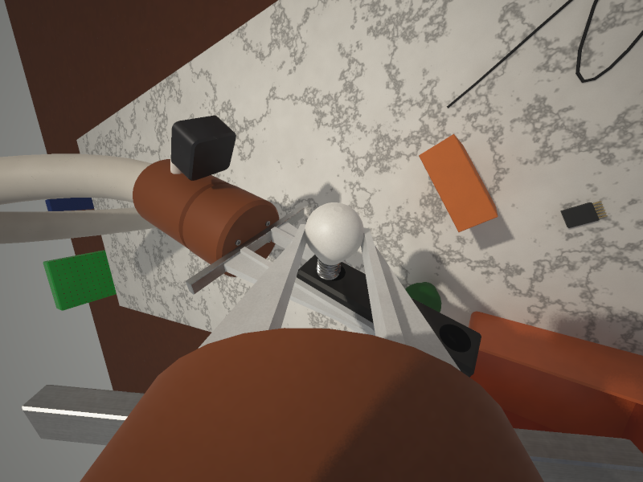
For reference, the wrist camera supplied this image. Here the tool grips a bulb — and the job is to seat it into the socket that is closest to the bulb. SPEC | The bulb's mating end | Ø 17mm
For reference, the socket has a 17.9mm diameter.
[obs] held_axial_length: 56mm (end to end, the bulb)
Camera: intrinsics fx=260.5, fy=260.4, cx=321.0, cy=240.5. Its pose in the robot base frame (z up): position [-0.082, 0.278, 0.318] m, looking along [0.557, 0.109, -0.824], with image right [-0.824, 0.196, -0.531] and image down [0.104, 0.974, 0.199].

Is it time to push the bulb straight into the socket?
No. Swing the bulb's tail end 6° away from the viewer, pivoting on its leading end. Shift the bulb 4 mm to the right and 1 mm away from the viewer. Then push it straight in.
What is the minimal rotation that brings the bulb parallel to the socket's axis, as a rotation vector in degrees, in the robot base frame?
[4, -2, 3]
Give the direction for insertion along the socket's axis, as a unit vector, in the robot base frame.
[0.50, 0.80, -0.33]
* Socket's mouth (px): (333, 271)
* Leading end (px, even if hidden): (328, 271)
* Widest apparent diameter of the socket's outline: 25 px
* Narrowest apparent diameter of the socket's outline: 18 px
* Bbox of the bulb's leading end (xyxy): [317, 262, 338, 279]
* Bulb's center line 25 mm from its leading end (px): (331, 247)
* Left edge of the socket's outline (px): (320, 269)
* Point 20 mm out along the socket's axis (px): (336, 250)
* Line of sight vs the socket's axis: 44°
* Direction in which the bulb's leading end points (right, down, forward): [-0.08, 0.70, 0.71]
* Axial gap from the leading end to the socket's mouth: 1 mm
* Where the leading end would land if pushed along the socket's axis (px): (327, 271)
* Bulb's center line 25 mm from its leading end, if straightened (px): (331, 244)
